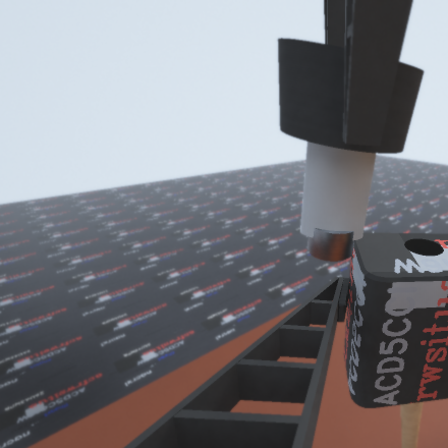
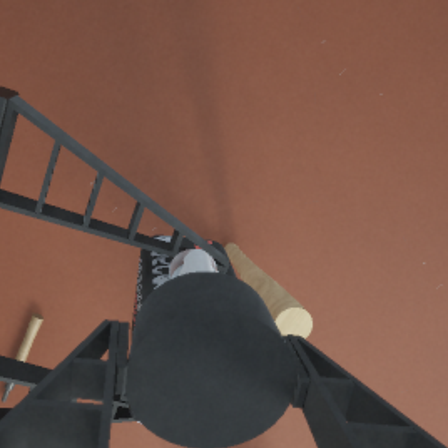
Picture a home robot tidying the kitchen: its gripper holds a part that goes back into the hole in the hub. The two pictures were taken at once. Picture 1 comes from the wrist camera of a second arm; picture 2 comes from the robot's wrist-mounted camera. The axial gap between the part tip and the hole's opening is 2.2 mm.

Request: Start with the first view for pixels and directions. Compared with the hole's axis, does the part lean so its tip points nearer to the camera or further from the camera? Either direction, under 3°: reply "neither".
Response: neither
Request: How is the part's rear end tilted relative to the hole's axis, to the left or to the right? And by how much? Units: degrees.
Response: Right, 3.9°
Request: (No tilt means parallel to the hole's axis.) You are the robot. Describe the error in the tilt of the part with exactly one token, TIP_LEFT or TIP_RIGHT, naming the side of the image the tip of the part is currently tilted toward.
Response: TIP_LEFT
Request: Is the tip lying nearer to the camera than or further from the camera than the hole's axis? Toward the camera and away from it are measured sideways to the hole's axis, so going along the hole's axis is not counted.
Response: Nearer
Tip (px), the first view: [330, 251]
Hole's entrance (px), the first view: [424, 246]
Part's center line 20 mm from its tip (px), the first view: [338, 184]
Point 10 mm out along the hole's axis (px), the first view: [428, 219]
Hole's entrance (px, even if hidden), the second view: [201, 366]
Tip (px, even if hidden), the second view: [192, 269]
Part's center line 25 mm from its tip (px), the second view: [200, 316]
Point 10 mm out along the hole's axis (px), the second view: [204, 386]
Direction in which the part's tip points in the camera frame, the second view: [0.00, -0.42, 0.91]
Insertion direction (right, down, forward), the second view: [-0.02, -0.36, 0.93]
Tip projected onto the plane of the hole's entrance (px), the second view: [192, 266]
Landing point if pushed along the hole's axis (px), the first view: [329, 257]
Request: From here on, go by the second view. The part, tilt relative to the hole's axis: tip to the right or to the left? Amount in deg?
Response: Right, 2.0°
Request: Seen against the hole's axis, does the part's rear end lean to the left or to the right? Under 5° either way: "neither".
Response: neither
